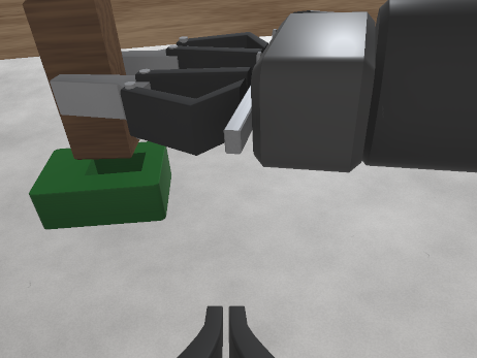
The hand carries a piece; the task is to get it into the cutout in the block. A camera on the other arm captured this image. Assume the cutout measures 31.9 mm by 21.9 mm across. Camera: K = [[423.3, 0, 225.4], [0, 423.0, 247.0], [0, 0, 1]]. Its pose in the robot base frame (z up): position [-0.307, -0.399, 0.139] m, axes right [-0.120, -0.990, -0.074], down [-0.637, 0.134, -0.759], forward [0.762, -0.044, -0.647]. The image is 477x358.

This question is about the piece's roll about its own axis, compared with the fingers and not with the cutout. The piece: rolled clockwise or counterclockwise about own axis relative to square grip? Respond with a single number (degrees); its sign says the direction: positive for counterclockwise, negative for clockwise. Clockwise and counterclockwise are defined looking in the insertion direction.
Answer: 11
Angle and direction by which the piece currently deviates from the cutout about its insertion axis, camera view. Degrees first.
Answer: 6° clockwise
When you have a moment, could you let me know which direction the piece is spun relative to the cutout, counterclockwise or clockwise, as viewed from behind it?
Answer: Clockwise
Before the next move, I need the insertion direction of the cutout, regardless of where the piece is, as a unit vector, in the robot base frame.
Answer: [0.00, 0.00, -1.00]
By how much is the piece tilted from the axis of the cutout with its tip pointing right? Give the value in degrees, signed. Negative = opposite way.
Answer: 0
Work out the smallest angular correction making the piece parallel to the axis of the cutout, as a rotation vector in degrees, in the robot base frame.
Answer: [0, 0, 0]
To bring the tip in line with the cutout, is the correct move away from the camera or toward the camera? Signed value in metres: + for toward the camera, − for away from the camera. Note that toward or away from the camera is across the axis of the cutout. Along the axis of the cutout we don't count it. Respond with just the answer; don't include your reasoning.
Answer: -0.0032
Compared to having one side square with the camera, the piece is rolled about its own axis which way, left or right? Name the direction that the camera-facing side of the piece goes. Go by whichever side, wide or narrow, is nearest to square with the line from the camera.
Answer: left
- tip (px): [108, 150]
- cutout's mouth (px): [116, 163]
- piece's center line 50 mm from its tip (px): [82, 54]
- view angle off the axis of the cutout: 63 degrees
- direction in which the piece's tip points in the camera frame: [0.07, 0.76, 0.65]
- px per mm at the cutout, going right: 1.8
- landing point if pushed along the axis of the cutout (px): [113, 166]
